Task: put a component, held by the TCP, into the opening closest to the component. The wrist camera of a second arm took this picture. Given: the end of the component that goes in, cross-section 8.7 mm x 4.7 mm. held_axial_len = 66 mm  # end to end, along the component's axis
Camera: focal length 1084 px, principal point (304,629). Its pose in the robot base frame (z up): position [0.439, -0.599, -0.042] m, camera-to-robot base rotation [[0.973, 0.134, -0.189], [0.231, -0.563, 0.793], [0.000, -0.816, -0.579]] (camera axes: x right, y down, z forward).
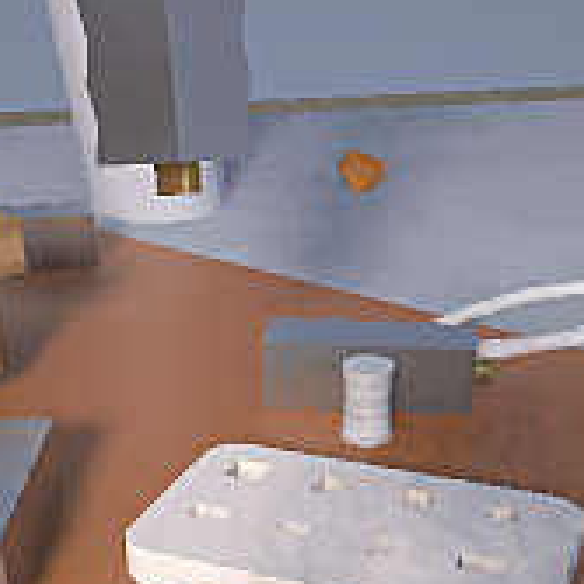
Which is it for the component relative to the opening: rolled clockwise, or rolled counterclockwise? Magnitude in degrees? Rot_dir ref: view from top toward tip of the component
Can't tell exactly from this view: somewhere between 43.0 deg clockwise and 7.0 deg clockwise. I'd look again from closer, or from another side.
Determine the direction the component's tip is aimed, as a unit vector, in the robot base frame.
[0.10, -0.18, -0.98]
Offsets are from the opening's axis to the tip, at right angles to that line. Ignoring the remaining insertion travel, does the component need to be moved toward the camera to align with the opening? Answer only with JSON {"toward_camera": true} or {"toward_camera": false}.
{"toward_camera": false}
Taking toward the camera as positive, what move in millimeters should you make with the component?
-4.6 mm
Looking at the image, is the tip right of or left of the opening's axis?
left
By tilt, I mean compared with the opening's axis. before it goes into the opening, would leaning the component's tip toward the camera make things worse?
yes
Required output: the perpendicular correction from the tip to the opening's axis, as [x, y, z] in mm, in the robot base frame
[0.5, 5.0, 0.0]
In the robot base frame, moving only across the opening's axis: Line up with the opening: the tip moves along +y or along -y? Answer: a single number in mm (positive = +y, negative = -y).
+5.0
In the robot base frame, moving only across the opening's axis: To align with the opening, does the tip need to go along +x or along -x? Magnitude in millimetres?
+x, 0.5 mm
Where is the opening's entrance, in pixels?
(209,512)
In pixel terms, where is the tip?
(179,194)
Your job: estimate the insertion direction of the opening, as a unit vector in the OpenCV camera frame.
[0.00, 0.82, 0.58]
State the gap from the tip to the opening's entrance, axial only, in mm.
70.4 mm
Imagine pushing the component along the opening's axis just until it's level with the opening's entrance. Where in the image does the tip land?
(200,522)
